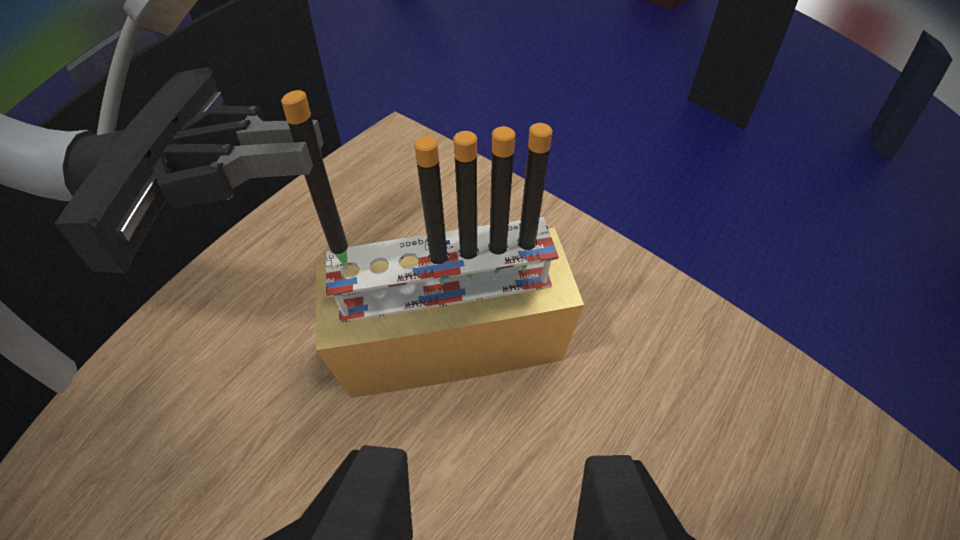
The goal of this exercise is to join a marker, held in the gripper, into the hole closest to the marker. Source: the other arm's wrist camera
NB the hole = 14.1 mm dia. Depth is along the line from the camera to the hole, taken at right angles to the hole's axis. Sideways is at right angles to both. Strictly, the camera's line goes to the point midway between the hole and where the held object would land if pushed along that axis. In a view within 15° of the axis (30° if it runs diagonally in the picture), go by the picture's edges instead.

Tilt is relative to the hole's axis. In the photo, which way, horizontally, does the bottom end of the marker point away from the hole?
Left
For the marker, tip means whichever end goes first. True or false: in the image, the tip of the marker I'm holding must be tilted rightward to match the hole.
True
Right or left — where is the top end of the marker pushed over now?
It is pushed over to the right.
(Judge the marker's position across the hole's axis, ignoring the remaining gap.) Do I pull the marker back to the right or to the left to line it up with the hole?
right
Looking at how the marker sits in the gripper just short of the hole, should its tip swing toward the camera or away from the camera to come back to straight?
Its tip should swing 2° away from the camera.
